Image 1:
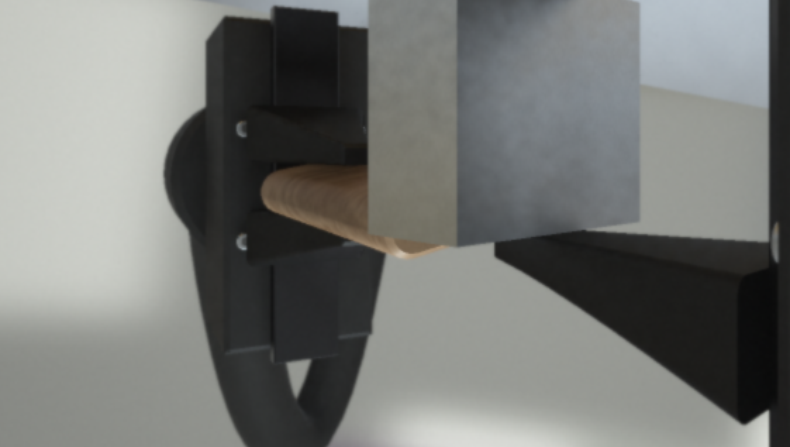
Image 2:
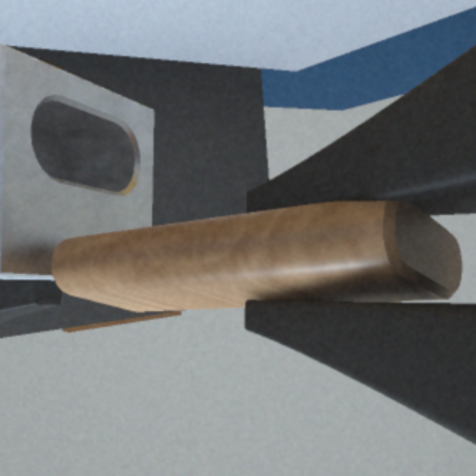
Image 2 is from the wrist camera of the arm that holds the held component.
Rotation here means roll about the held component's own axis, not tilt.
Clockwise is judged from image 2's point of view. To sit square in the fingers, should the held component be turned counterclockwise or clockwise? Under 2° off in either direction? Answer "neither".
Counterclockwise
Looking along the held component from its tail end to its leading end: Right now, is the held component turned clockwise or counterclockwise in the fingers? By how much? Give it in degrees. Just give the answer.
Clockwise, 10.7°
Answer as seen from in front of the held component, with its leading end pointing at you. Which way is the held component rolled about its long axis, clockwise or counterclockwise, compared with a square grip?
Counterclockwise
